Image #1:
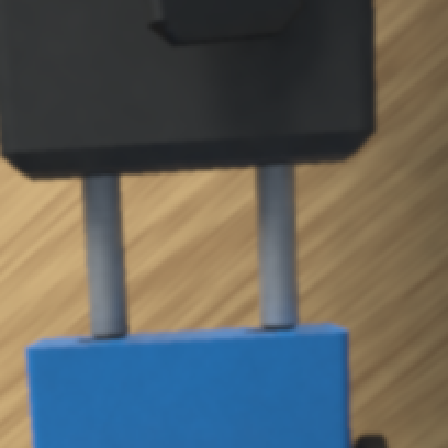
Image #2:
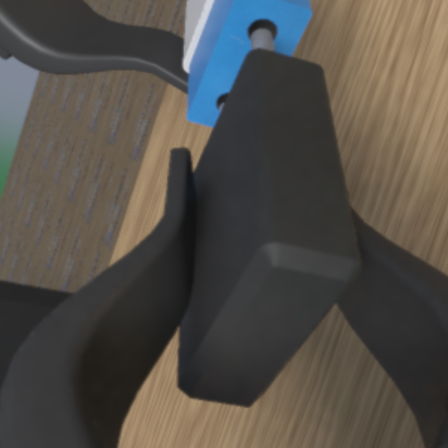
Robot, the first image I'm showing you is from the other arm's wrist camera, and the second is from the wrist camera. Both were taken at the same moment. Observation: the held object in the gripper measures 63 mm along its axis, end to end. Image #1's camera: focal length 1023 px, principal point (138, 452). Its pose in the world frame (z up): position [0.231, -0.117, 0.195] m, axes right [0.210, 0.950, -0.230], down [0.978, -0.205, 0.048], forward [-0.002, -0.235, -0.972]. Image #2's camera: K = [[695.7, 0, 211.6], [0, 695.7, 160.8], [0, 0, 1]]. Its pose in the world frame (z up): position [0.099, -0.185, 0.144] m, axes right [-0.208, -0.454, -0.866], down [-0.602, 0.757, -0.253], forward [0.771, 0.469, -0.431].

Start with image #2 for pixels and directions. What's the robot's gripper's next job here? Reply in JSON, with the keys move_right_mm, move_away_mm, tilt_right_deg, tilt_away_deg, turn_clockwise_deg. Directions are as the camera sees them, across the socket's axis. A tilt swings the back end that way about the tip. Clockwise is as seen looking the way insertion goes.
{"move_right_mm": 0.2, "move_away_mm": -1.0, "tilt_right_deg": 0, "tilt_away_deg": 0, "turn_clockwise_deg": 0}
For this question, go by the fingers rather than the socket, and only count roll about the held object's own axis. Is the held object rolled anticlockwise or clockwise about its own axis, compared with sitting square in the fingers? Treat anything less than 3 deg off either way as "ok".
Clockwise
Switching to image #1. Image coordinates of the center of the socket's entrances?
(185, 335)
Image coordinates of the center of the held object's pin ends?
(194, 333)
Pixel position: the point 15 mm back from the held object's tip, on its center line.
(188, 195)
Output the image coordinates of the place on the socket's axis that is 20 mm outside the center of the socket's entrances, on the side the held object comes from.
(176, 150)
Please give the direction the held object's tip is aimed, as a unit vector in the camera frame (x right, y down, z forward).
[0.06, 0.98, 0.17]
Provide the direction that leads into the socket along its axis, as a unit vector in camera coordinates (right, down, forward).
[0.06, 0.98, 0.18]
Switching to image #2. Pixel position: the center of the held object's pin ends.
(244, 73)
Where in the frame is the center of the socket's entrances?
(245, 69)
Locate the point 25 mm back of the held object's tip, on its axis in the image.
(249, 157)
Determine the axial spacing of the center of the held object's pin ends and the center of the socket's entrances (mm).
0 mm
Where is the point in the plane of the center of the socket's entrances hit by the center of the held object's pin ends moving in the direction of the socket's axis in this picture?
(244, 73)
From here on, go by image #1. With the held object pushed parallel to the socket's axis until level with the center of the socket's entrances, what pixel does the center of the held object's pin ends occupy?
(194, 334)
